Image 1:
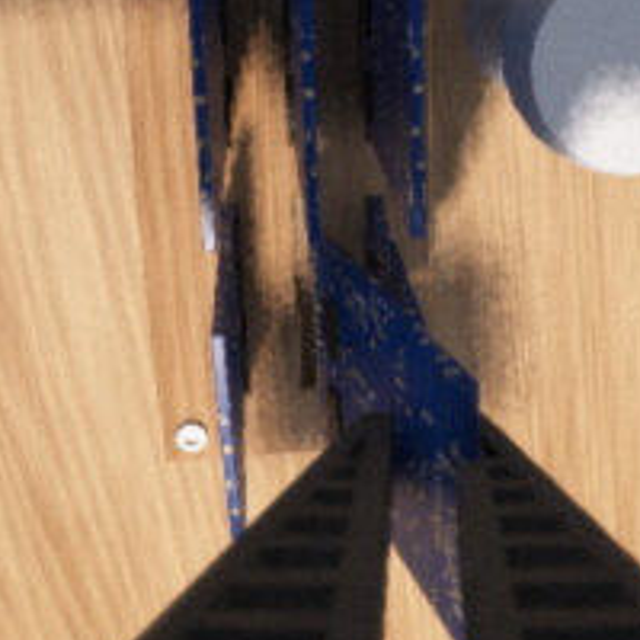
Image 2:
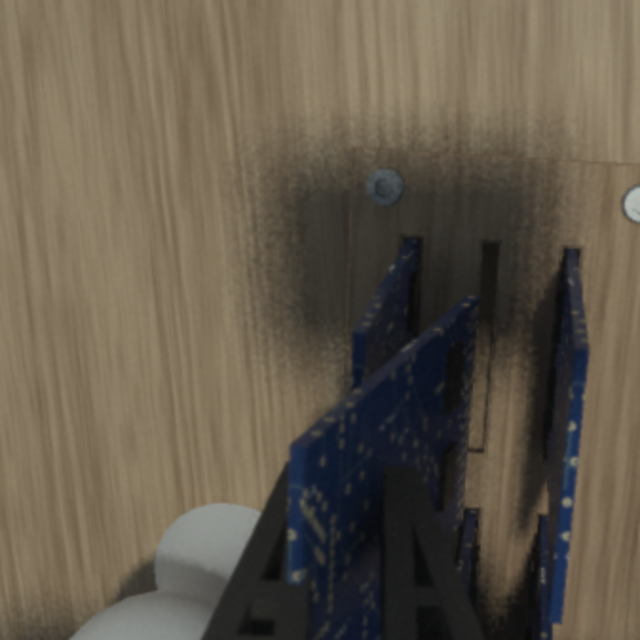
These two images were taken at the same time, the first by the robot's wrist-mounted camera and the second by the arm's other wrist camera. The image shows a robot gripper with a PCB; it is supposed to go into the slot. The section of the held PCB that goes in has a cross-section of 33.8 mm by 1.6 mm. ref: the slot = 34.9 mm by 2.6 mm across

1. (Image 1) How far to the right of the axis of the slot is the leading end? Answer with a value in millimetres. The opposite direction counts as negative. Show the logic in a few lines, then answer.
Leading end at (319, 331), slot at (305, 296)
Gap along the axis ≈ 22.7 mm
Pushed straight in, it lands at (312, 281)
Its miss has a component of 8.7 px right
Scale that way ≈ 5.77 px/mm
Offset = 8.7 / 5.77 = 1.5 mm
Final answer: +1.5
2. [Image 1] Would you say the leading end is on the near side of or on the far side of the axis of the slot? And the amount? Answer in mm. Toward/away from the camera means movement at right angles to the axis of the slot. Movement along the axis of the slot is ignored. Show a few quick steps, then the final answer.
Image 1: leading end at (319, 331), slot at (305, 296)
Image 2: leading end at (465, 410), slot at (483, 352)
Let g be the gap along the axis, d the offset away from image 1's camera, and s the offset to the right in image 1
s ≈ 1.5 mm
In image 1 it looks 5.6 mm out along the axis: 0.35 g + 0.94 d - 0.01 s = 5.6
In image 2 it looks 8.7 mm out along the axis: 0.27 g - 0.95 d + 0.17 s = 8.7
Solving: g = 22.6 mm, d = -2.5 mm
Final answer: 2.5 mm to the near side
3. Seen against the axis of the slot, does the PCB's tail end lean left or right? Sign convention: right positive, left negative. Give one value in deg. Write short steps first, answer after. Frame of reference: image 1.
Leading end at (319, 331)
50 mm back along its center line: (429, 475)
If it were straight, that would be at (343, 494)
The difference has a component of 87.8 px right
At about 8.63 px/mm, that's 87.8 / 8.63 = 10.2 mm
Its tail end leans asin(10.2 / 50) = 12° that way, so its leading end points left
Final answer: +12
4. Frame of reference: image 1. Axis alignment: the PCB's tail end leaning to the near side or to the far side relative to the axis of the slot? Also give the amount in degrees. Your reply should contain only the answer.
0°
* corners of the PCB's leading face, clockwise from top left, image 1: (309, 226), (319, 224), (328, 428), (319, 430)
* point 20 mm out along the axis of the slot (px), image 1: (310, 340)
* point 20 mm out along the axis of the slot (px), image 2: (476, 388)
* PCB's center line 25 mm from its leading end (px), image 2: (412, 472)
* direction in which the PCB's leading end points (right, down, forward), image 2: [0.32, -0.30, 0.90]
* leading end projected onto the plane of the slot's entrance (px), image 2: (473, 367)
